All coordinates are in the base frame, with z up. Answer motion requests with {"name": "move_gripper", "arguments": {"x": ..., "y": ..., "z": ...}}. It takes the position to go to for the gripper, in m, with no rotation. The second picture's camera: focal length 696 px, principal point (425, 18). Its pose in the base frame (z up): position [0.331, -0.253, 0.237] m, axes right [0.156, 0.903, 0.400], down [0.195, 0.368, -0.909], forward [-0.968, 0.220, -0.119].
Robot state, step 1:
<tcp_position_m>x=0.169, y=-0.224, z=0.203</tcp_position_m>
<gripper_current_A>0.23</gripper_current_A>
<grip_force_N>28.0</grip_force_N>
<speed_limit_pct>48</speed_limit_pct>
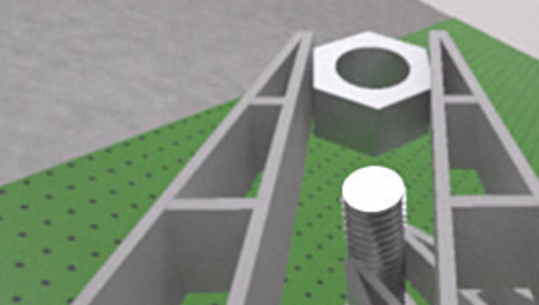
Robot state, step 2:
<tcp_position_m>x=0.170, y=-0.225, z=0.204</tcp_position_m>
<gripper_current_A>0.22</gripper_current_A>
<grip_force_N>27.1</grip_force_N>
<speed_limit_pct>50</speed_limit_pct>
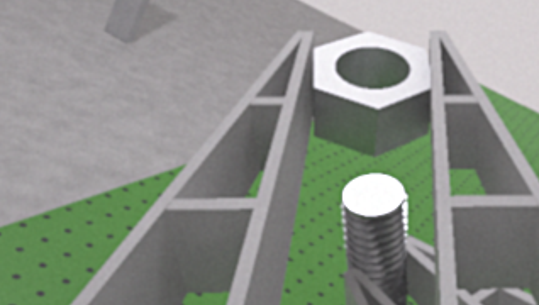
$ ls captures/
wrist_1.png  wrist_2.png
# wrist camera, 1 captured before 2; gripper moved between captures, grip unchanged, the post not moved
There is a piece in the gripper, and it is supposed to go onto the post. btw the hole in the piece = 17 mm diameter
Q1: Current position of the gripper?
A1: x=0.170, y=-0.225, z=0.204

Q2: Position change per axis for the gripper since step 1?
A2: x=0.001, y=-0.001, z=0.001
